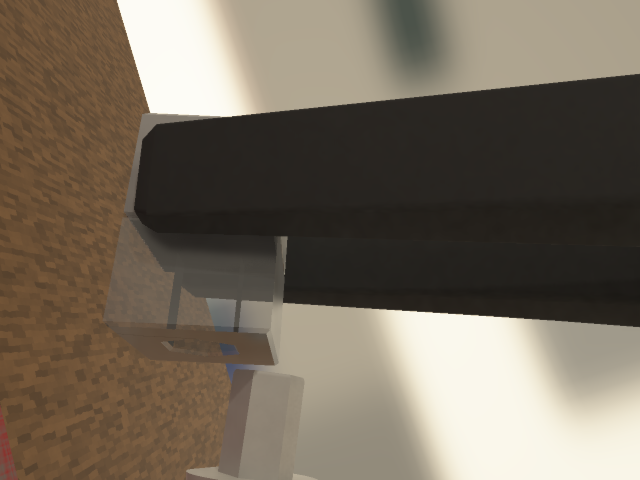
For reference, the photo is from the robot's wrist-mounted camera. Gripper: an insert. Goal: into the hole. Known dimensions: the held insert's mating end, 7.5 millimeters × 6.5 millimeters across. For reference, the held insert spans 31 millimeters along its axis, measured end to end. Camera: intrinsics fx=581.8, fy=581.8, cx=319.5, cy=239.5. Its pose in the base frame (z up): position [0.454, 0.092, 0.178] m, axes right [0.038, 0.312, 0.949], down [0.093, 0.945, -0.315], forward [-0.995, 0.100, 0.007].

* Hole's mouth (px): (201, 348)
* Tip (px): (269, 373)
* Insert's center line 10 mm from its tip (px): (255, 475)
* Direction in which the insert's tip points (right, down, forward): [0.12, -0.95, 0.28]
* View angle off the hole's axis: 78 degrees
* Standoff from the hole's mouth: 2.3 mm
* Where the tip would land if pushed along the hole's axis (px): (271, 351)
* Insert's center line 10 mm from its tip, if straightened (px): (262, 476)
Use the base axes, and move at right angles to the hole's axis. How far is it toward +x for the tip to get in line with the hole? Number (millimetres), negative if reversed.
-0.3
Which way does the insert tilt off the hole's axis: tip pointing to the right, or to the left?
Right
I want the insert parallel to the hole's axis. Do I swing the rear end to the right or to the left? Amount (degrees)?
Right, 3 degrees
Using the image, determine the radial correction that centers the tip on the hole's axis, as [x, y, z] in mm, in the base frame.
[-0.3, -2.7, -7.0]
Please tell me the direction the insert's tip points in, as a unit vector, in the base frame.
[-0.36, -0.84, 0.42]
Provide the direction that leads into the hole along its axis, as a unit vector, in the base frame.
[-0.47, -0.82, 0.33]
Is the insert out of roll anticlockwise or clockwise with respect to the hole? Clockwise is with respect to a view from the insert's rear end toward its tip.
Anticlockwise
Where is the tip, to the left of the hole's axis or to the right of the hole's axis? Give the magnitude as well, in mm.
Right, 7.4 mm
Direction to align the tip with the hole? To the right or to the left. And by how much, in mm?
Left, 7.4 mm
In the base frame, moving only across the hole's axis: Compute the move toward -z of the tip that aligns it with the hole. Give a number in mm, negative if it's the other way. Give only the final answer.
+7.0
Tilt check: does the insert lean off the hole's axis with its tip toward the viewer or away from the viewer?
Toward
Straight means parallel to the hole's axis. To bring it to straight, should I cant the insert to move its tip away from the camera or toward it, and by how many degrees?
Tip away from the camera, 7°
